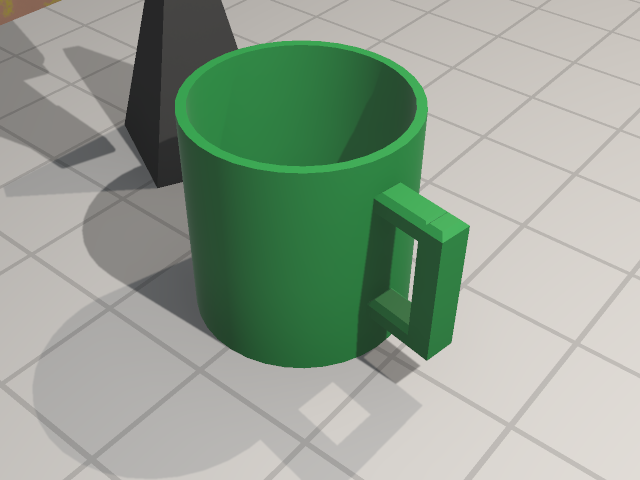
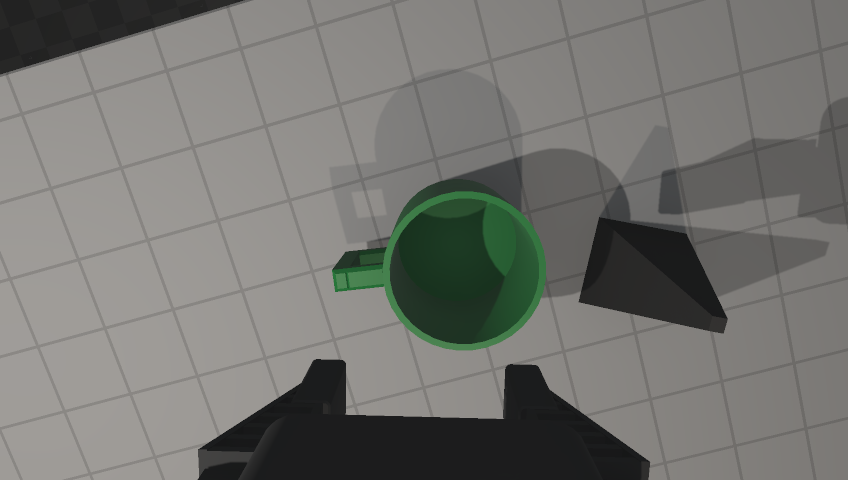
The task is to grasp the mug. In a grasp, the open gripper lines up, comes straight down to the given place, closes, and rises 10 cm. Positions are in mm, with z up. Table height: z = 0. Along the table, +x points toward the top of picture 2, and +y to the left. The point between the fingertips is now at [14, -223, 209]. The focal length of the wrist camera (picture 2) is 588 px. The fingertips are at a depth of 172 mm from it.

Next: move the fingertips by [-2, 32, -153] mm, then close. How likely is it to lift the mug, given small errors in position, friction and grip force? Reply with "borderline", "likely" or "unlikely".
likely

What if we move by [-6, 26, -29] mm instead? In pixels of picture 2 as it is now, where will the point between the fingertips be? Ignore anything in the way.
[351, 371]

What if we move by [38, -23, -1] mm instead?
[506, 262]

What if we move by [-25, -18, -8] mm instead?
[484, 453]

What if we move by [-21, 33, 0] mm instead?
[314, 454]

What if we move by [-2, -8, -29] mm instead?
[448, 360]

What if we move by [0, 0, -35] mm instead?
[426, 347]

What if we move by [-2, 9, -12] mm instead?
[397, 379]

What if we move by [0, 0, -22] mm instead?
[425, 361]
